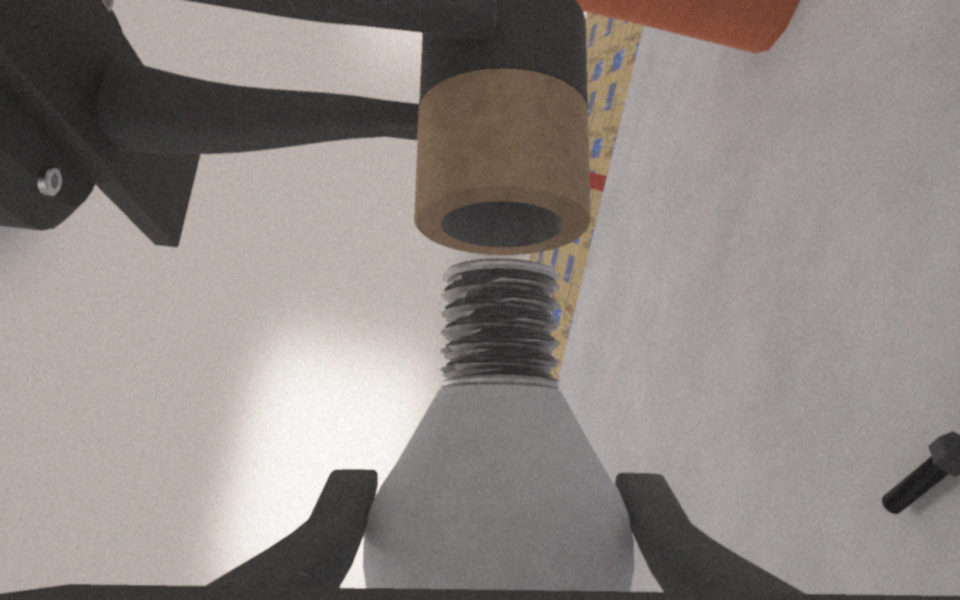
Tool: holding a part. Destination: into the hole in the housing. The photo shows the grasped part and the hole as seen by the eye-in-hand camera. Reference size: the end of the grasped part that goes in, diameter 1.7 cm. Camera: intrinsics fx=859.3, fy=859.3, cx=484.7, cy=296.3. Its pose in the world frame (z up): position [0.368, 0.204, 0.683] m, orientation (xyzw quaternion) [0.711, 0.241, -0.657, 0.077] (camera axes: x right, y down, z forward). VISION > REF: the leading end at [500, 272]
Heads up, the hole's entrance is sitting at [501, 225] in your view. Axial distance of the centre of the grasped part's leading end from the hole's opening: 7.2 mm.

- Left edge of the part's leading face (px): [447, 271]
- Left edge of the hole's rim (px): [441, 225]
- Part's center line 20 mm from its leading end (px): [499, 413]
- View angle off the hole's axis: 68°
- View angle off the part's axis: 76°
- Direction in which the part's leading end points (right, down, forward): [0.01, -0.98, 0.22]
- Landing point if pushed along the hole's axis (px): [501, 225]
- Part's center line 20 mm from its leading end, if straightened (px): [499, 412]

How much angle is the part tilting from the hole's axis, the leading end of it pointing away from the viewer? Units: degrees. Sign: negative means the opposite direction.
-5

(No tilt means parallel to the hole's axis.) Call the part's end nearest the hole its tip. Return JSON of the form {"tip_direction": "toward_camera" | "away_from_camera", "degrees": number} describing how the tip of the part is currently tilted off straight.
{"tip_direction": "toward_camera", "degrees": 5}

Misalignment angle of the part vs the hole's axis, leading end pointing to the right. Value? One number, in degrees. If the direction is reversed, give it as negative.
0

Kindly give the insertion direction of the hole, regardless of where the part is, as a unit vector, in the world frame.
[-0.69, 0.71, 0.14]

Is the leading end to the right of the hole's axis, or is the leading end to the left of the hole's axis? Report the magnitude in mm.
Left, 0.1 mm

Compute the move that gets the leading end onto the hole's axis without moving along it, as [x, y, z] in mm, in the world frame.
[0.0, 0.0, -0.1]

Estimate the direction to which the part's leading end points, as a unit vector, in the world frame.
[-0.63, 0.76, 0.16]
